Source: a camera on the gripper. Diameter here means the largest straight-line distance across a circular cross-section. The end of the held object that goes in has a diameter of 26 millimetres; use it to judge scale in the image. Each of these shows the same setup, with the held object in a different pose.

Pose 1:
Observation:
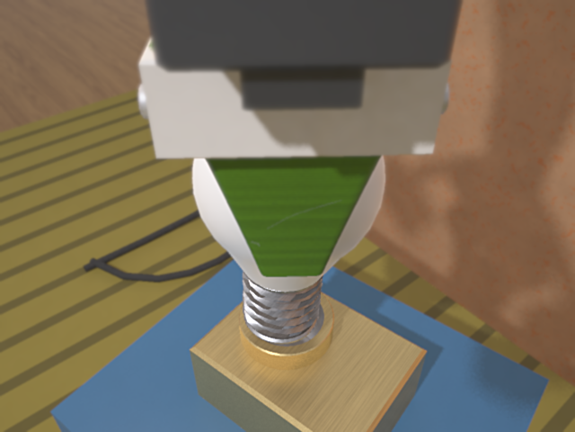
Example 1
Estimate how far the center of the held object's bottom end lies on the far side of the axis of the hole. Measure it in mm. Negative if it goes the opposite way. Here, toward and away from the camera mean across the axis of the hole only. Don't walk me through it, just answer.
-5.0

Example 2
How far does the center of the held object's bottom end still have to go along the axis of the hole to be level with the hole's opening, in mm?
6.0 mm

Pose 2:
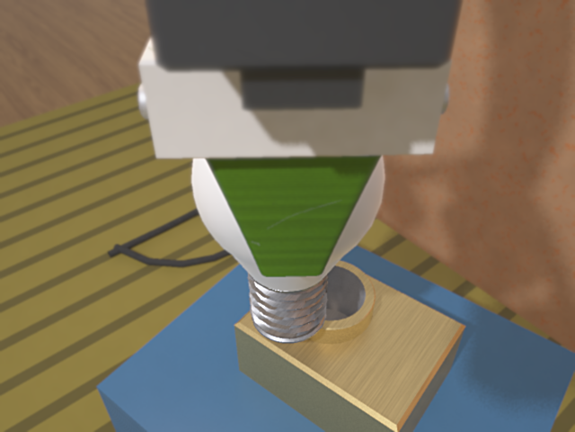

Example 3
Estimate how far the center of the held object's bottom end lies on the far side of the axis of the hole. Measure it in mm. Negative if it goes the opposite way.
-14.2

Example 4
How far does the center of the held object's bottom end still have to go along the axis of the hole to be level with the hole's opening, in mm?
3.4 mm

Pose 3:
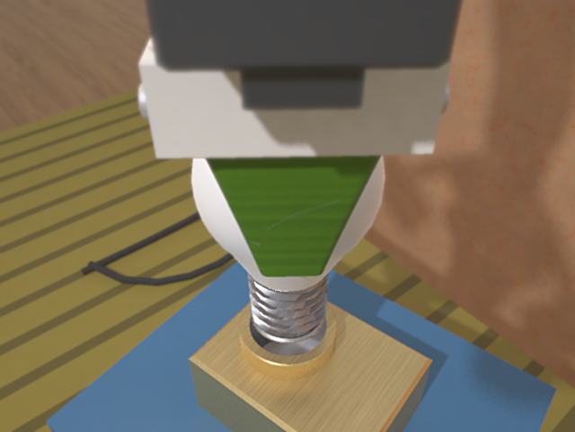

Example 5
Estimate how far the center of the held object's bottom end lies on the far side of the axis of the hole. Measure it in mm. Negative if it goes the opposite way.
0.3

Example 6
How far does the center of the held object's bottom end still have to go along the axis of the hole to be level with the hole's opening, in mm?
4.3 mm

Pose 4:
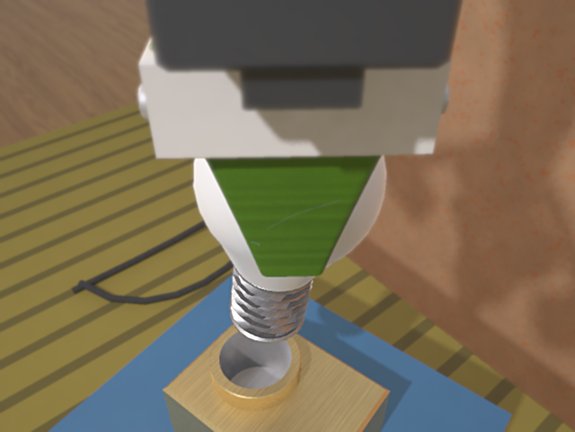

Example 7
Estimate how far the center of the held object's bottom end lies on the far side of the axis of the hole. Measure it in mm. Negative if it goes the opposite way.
-0.8

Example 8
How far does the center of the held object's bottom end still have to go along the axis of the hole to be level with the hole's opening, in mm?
24.6 mm

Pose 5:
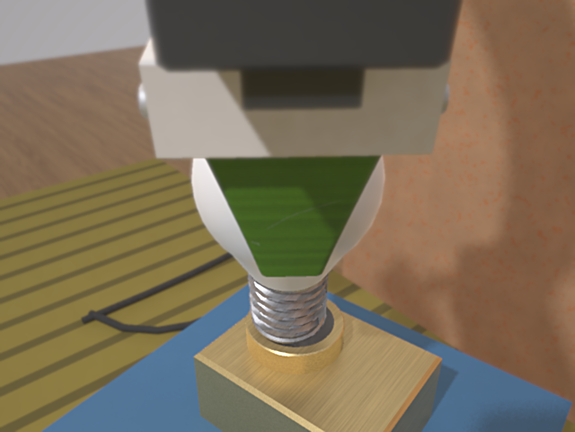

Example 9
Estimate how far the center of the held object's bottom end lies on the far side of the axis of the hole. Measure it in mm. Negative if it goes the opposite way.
-0.3

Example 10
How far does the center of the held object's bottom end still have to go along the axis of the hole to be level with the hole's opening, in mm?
2.6 mm

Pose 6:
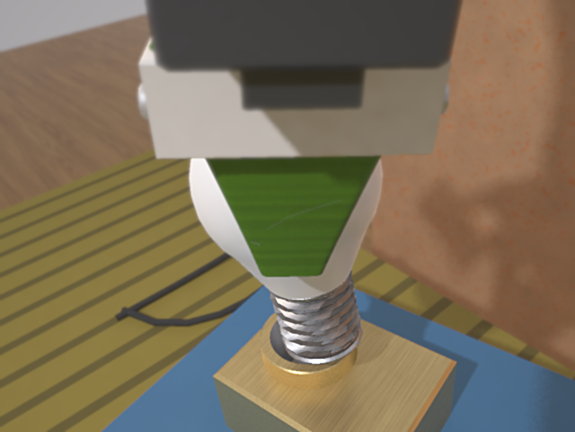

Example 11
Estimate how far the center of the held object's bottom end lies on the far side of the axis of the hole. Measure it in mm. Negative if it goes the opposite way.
-11.1

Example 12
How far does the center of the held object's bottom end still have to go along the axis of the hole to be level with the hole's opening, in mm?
9.4 mm

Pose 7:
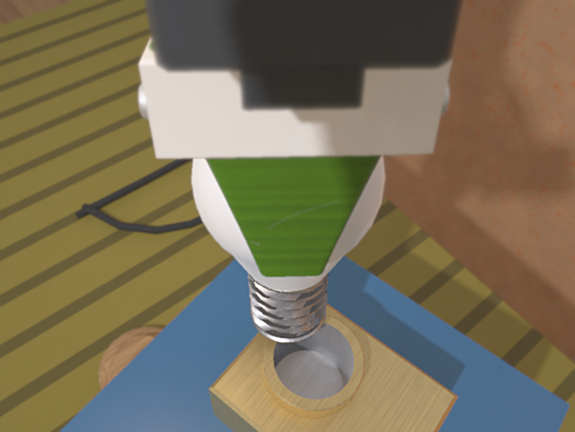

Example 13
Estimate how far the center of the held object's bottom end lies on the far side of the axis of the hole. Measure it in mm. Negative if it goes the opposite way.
12.4

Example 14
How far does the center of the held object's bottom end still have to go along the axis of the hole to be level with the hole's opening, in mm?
3.0 mm

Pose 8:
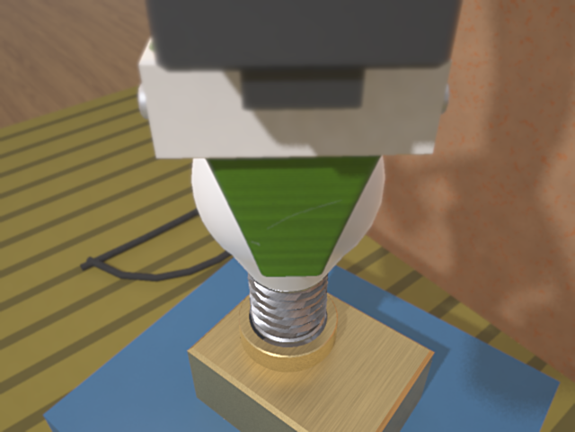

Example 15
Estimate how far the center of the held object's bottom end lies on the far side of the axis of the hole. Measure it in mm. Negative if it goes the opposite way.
0.0

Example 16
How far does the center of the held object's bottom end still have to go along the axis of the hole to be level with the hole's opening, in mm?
0.2 mm
